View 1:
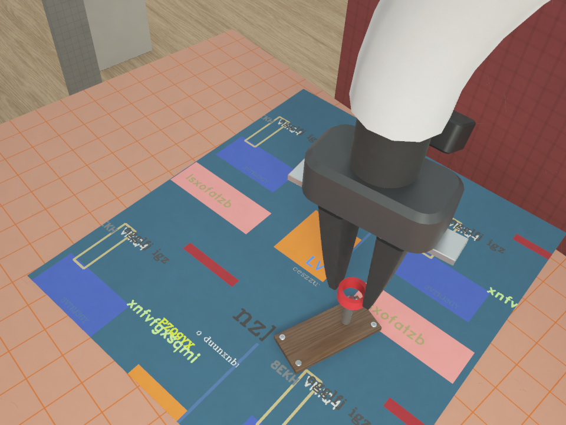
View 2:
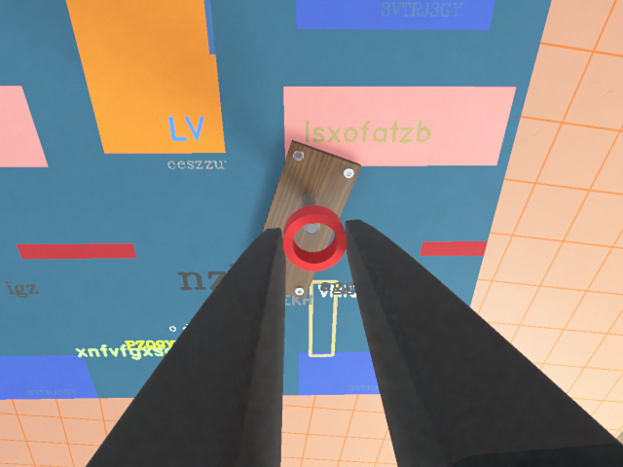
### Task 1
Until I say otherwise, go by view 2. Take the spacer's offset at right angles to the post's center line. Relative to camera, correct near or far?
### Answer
Near
